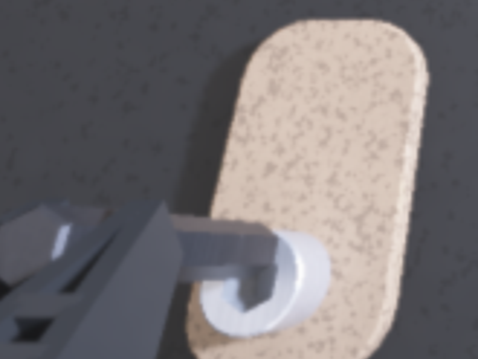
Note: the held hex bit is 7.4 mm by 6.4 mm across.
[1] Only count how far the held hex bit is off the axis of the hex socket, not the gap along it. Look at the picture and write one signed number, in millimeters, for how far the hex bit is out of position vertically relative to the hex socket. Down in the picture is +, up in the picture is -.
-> -4.2 mm
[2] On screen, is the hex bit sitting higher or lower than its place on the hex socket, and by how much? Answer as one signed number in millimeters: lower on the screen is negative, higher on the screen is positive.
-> +4.2 mm
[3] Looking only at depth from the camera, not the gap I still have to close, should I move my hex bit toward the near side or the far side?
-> Toward the far side.
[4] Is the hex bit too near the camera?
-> Yes
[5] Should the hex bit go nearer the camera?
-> No
